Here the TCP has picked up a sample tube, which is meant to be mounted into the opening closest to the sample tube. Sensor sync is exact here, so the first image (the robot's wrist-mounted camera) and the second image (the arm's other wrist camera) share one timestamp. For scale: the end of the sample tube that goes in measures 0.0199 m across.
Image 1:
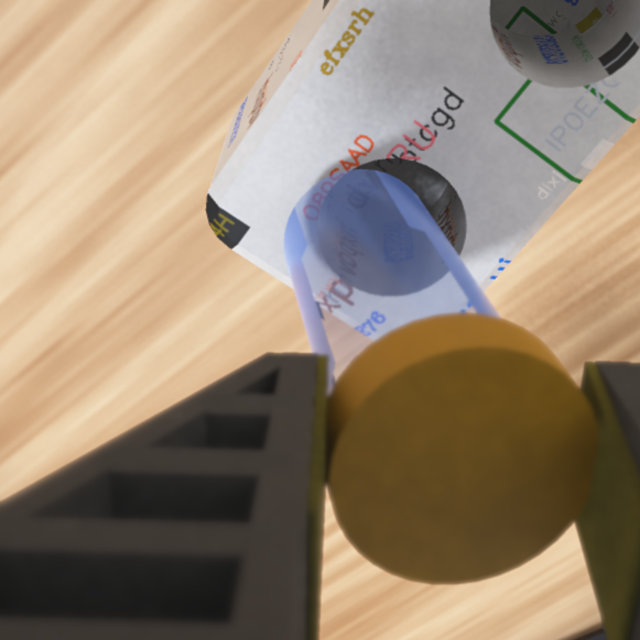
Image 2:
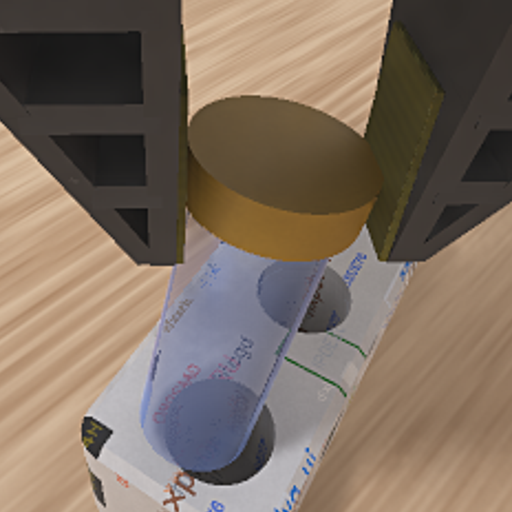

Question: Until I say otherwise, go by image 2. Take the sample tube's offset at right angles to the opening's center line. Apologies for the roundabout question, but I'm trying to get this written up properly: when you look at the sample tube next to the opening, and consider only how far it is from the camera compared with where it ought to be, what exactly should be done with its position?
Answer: Move it farther from the camera
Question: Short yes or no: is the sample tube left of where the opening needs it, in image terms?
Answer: Yes
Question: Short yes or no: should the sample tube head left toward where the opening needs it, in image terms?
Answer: No
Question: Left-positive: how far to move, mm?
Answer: -4.8 mm
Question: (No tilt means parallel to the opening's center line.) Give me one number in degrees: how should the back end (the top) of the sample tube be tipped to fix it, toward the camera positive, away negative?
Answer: +6°
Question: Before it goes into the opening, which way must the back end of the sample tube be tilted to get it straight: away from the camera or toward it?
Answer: The back end must be tilted 6° toward the camera.
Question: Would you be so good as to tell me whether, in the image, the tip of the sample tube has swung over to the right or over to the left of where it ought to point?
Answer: It has swung 8° over to the left.
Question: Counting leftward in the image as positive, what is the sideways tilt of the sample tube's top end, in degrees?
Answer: -8°
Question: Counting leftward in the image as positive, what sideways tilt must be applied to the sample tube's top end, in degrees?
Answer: 8°
